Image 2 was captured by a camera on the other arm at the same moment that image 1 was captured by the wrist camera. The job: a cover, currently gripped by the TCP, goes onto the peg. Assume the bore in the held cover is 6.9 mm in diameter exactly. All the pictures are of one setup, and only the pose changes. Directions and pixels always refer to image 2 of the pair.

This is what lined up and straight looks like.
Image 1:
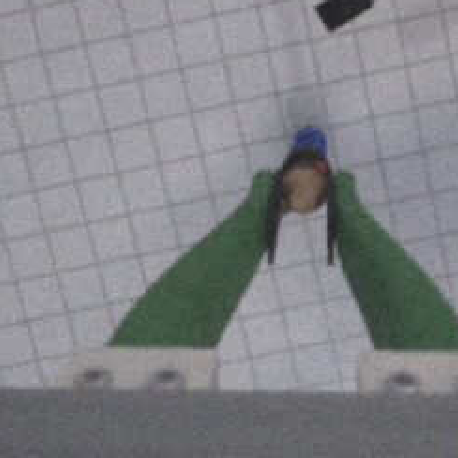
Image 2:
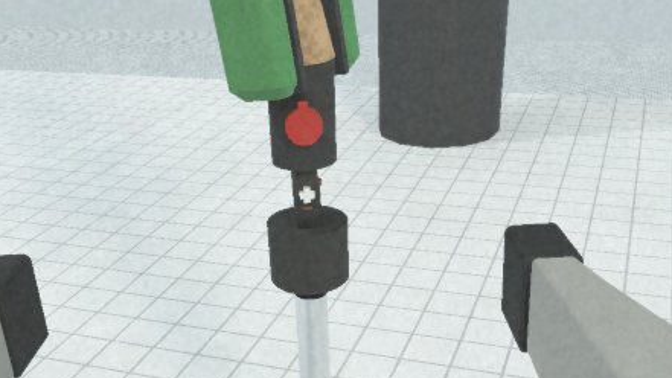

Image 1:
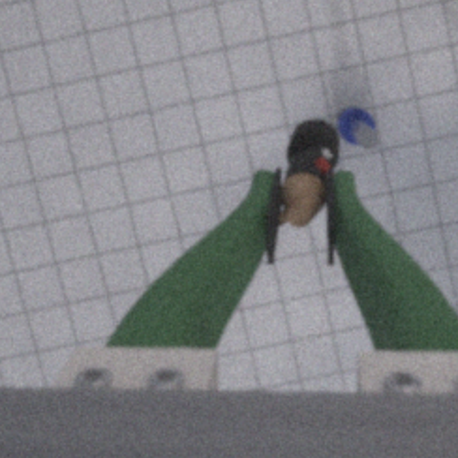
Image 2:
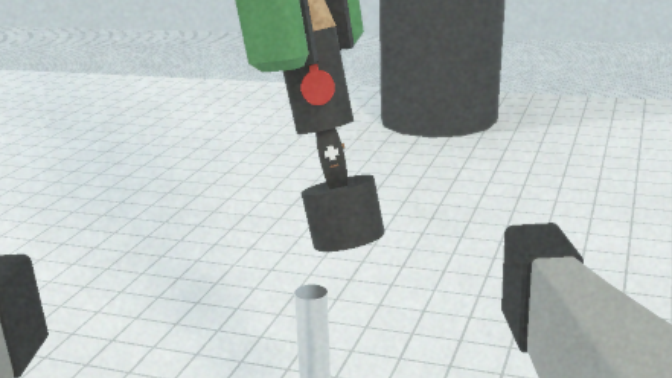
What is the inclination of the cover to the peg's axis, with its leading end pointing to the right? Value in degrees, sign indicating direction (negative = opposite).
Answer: 10.3
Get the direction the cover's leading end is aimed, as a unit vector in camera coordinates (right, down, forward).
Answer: [0.22, 0.91, 0.34]

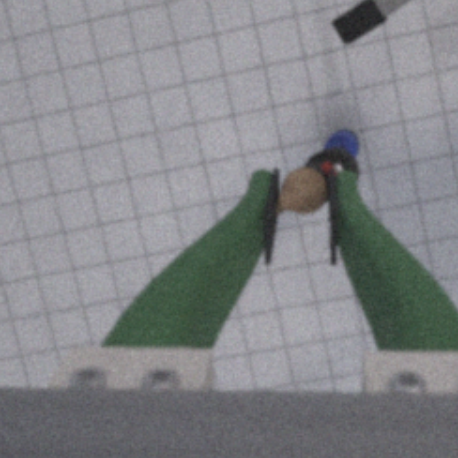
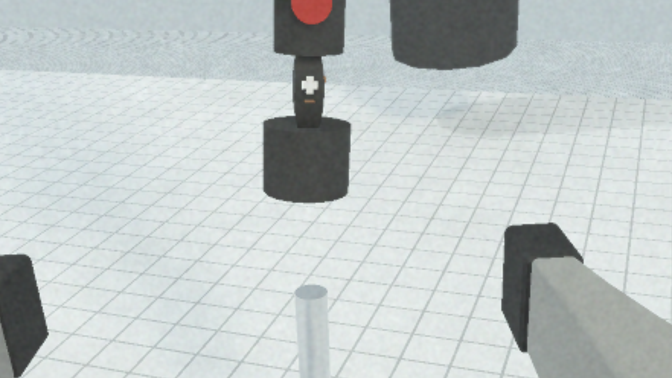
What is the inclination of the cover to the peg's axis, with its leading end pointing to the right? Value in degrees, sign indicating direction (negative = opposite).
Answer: -4.0
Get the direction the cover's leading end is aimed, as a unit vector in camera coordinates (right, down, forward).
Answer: [-0.02, 0.90, 0.44]

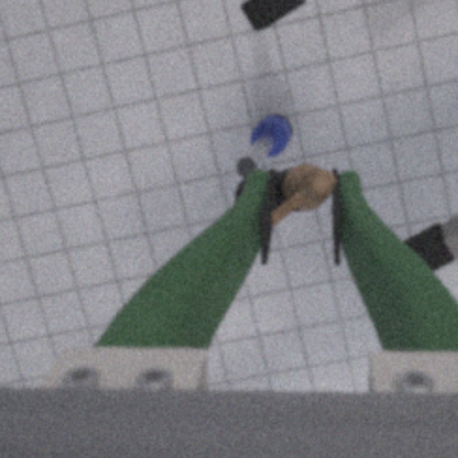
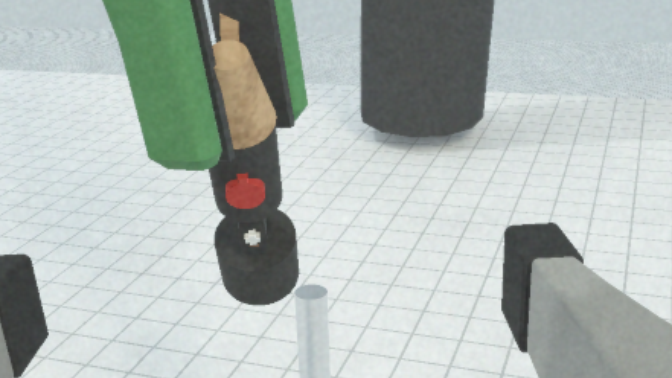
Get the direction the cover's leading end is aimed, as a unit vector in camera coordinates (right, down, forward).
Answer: [0.04, 0.48, 0.87]

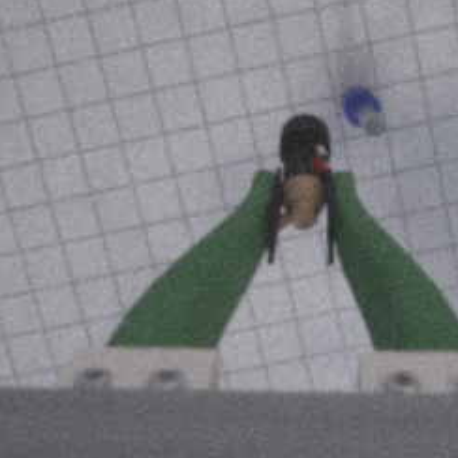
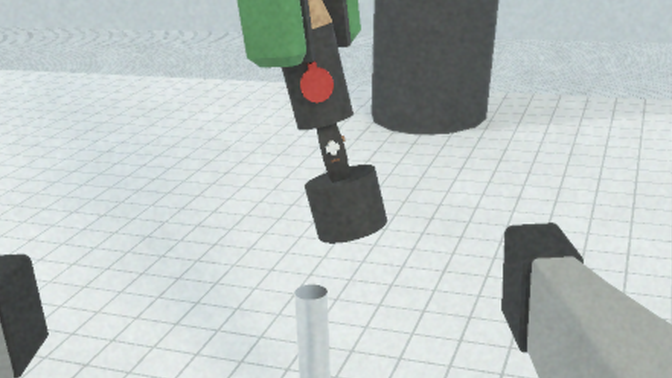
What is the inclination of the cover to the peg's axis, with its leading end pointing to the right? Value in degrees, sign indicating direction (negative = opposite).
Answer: 12.5
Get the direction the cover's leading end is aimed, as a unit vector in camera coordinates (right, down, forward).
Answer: [0.26, 0.88, 0.40]

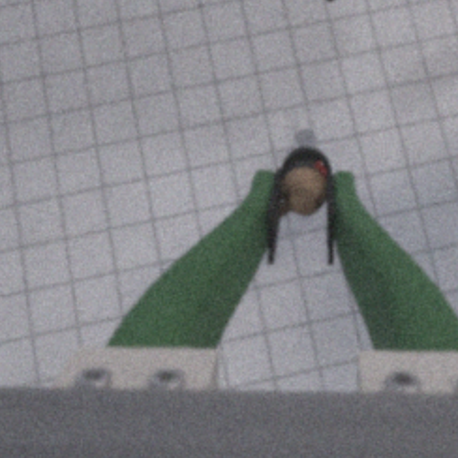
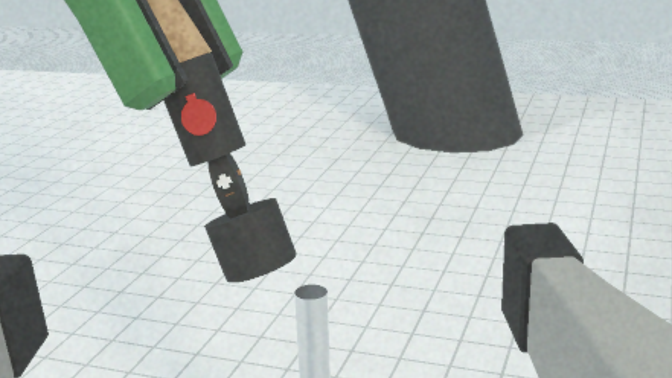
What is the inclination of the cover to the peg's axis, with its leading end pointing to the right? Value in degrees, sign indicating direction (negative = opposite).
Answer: 16.7
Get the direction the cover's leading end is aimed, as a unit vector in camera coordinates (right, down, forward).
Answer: [0.34, 0.89, 0.31]
